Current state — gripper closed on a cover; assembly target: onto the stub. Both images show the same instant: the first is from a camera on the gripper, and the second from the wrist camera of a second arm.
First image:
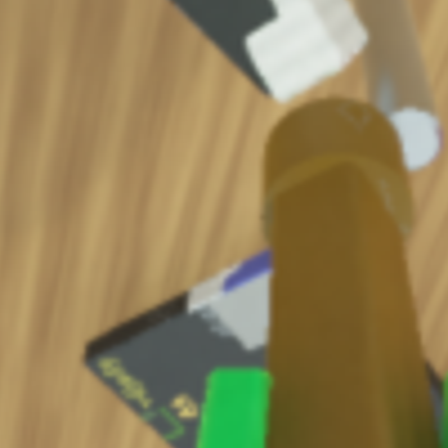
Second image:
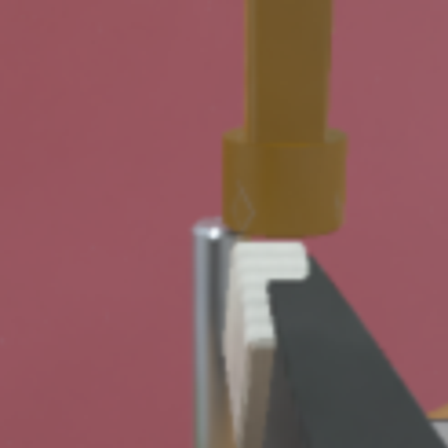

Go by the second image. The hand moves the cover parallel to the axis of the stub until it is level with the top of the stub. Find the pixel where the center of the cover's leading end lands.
(282, 229)
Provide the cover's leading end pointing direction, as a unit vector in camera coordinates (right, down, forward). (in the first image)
[-0.06, -0.53, 0.85]
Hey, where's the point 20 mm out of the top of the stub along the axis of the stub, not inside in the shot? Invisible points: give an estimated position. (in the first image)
(437, 288)
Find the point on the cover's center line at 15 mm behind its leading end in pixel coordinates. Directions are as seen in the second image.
(285, 81)
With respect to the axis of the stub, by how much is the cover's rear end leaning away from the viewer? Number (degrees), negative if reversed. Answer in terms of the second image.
0
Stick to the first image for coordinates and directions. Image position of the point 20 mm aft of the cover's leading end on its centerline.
(344, 303)
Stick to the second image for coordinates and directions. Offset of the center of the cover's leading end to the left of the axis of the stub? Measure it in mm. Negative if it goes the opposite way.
-7
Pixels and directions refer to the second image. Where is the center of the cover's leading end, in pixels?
(282, 223)
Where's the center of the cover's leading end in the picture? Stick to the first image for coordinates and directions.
(333, 156)
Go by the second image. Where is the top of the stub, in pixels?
(221, 223)
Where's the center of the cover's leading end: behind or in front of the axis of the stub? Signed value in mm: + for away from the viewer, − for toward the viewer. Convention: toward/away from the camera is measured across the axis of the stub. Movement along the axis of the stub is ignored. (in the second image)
-3
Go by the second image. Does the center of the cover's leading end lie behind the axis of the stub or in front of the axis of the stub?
in front
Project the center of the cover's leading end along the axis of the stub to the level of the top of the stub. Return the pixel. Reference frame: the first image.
(333, 152)
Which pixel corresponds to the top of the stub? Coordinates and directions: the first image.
(409, 145)
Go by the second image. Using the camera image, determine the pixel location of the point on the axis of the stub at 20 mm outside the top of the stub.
(222, 36)
